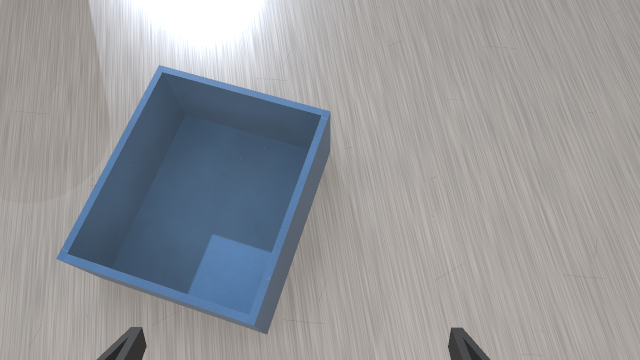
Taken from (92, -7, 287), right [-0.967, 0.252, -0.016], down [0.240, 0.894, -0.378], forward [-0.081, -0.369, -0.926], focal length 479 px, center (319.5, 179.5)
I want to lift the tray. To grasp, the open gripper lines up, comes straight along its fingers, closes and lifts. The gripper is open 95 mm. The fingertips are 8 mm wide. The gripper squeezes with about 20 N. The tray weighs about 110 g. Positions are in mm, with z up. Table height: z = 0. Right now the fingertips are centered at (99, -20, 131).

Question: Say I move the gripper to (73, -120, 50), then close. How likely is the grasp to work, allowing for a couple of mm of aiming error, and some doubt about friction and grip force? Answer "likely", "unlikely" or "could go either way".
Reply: could go either way

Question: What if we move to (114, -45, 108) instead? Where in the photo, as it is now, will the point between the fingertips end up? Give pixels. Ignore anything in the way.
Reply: (245, 283)
